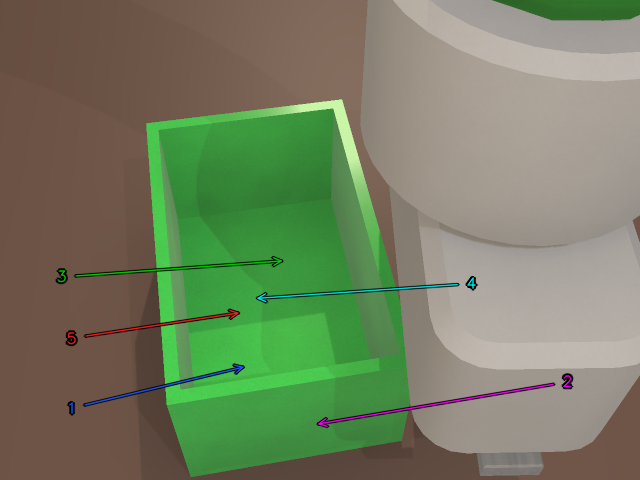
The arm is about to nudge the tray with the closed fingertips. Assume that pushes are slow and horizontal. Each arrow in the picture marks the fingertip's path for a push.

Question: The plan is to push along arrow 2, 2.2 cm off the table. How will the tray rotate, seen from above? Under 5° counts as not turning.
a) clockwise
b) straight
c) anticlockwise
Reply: a
